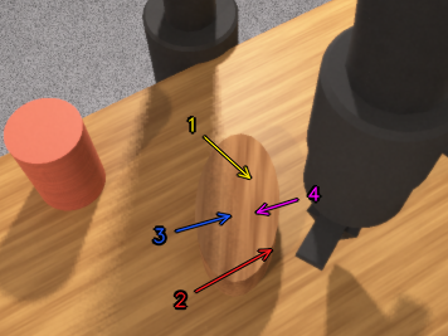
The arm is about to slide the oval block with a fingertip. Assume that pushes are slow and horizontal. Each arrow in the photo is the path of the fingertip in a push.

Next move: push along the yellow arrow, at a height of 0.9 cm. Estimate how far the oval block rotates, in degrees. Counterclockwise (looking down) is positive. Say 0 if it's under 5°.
-18
